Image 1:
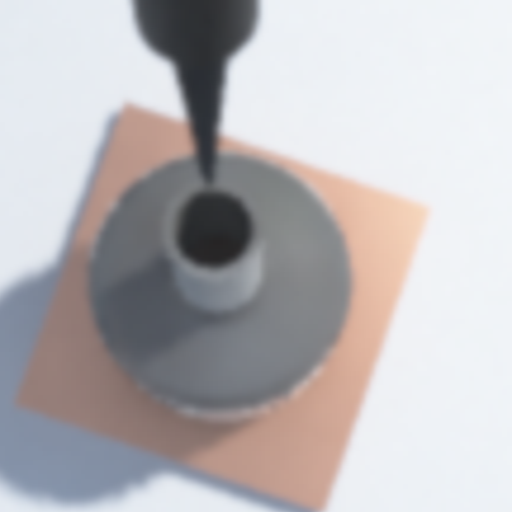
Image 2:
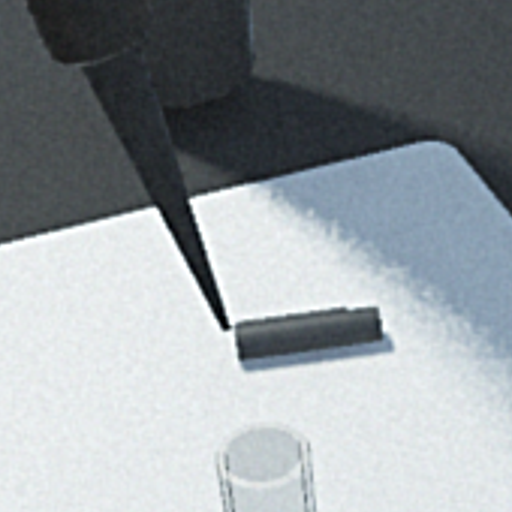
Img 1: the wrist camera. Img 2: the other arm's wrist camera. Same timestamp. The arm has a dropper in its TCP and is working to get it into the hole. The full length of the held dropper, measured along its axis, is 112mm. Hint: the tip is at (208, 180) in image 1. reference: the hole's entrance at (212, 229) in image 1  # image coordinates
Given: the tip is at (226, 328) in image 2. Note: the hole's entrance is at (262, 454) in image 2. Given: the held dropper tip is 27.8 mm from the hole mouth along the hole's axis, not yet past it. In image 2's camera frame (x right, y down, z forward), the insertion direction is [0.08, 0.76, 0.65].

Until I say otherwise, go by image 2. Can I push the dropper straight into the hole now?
Not yet. Swing the dropper's back end 12° right, pivoting on its tip. Shift the dropper 3 mm right. Then guide it straight in.
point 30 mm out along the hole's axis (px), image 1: (208, 199)
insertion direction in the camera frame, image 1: [0.00, 0.08, 1.00]
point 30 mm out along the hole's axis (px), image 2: (245, 315)
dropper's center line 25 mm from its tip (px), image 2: (172, 201)
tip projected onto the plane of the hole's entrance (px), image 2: (244, 456)
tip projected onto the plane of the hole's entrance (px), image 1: (212, 210)
